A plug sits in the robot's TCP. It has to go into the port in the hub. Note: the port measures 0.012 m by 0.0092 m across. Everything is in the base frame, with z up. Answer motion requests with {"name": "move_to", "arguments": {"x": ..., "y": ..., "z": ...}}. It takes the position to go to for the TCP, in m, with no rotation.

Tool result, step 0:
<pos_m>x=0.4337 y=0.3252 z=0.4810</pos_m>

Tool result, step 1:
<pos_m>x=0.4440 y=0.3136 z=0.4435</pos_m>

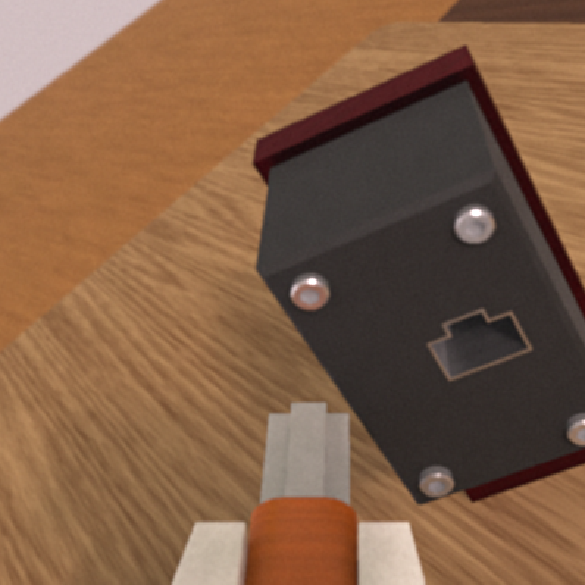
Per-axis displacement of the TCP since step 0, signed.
x=0.0103 y=-0.0116 z=-0.0375

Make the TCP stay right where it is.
{"name": "move_to", "arguments": {"x": 0.4440, "y": 0.3136, "z": 0.4435}}
